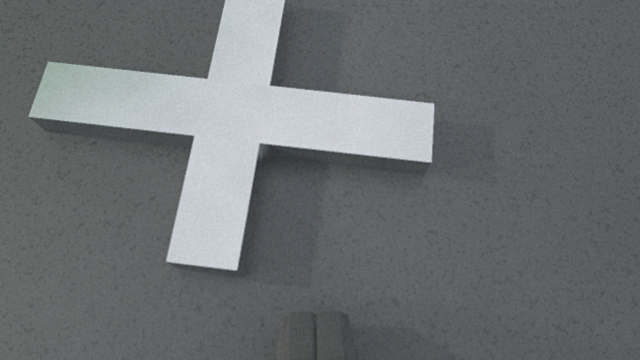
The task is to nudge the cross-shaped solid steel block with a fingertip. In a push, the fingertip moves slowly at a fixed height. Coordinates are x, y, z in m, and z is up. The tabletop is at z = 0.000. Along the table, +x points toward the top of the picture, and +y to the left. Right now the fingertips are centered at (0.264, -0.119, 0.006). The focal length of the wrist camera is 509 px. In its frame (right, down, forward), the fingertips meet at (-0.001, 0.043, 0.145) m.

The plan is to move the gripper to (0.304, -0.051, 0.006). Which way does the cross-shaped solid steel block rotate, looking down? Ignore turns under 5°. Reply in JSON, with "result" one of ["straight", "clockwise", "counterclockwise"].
{"result": "clockwise"}

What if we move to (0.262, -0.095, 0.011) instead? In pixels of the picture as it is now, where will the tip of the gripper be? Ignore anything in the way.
(226, 339)
